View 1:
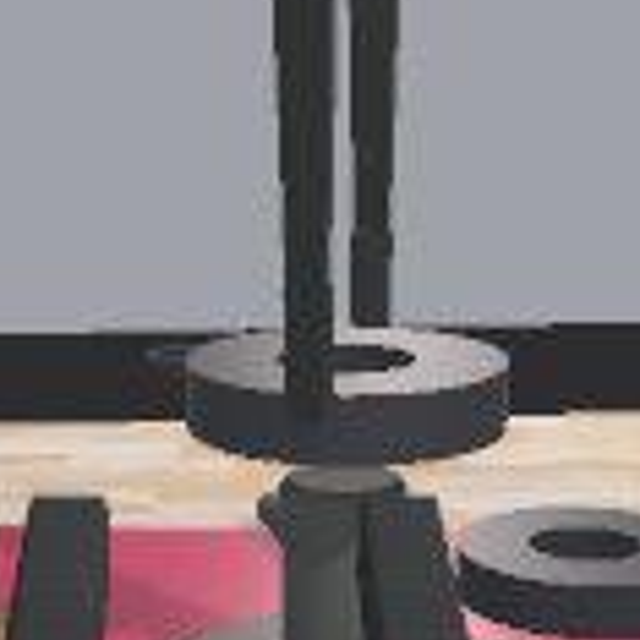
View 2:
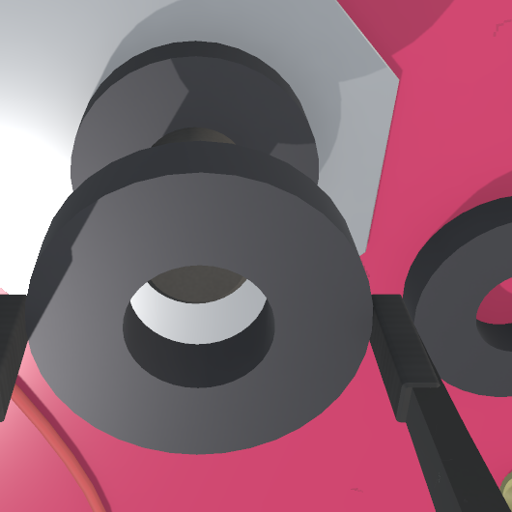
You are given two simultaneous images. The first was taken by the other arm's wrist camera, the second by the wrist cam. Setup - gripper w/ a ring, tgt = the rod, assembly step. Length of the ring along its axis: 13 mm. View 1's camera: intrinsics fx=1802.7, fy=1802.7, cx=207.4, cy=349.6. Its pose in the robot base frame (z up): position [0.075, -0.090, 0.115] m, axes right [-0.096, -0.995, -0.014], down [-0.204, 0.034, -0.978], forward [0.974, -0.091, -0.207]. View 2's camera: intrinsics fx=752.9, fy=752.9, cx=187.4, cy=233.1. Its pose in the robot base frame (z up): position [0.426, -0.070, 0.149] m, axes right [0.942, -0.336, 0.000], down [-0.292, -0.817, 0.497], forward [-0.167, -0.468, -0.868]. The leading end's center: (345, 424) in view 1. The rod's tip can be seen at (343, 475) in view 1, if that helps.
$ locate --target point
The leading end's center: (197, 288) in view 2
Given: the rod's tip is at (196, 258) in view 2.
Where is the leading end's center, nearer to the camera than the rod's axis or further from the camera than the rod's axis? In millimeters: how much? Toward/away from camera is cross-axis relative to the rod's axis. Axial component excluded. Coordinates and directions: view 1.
0 mm
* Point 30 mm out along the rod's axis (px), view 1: (343, 320)
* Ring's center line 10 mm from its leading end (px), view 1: (345, 373)
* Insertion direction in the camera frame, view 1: [0.01, 0.98, 0.21]
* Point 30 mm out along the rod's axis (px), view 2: (197, 354)
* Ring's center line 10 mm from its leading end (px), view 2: (198, 319)
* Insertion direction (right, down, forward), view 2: [0.00, -0.50, 0.87]
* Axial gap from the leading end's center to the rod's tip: 10 mm
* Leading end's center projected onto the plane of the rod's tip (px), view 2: (197, 260)
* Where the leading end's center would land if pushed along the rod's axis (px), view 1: (345, 475)
